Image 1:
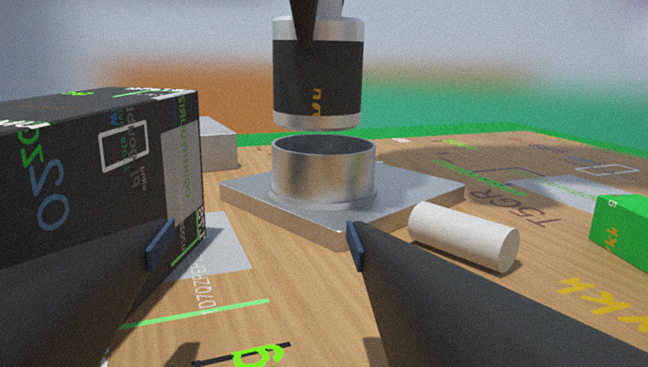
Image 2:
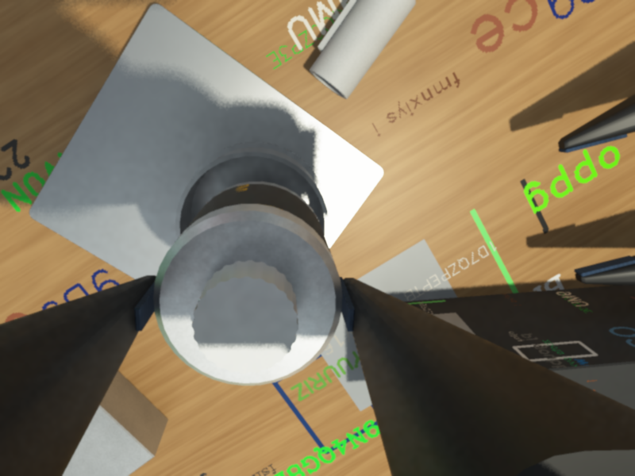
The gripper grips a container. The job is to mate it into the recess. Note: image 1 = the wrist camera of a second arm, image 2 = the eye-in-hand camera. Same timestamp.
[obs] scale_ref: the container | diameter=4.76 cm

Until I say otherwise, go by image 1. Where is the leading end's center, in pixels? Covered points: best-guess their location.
[316, 124]
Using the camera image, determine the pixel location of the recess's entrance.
[323, 143]
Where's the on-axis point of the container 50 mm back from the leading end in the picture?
[318, 28]
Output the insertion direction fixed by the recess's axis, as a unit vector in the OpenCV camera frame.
[-0.02, 0.96, 0.29]
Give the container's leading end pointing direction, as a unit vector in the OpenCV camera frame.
[-0.02, 0.96, 0.29]
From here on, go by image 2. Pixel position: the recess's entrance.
[253, 229]
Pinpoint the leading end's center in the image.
[258, 246]
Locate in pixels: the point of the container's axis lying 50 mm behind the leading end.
[250, 298]
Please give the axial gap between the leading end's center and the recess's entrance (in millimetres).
10.7 mm
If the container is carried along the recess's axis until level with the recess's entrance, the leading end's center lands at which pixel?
[259, 238]
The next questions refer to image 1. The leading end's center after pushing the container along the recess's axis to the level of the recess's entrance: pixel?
[316, 143]
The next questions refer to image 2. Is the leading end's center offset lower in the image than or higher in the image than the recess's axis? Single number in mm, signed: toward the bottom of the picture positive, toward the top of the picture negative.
3.8
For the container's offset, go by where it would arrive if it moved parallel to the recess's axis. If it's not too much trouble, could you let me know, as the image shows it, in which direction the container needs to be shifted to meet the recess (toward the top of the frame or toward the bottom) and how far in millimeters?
Toward the top of the frame, 3.8 mm
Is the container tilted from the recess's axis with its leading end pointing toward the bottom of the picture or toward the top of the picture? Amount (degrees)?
0°
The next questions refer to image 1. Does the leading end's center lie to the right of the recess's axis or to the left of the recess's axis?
Left
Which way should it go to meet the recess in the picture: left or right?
Right
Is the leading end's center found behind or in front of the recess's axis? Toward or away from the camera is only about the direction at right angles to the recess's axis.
In front
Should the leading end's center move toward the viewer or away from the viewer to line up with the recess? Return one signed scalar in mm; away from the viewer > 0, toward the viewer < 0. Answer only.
1.5
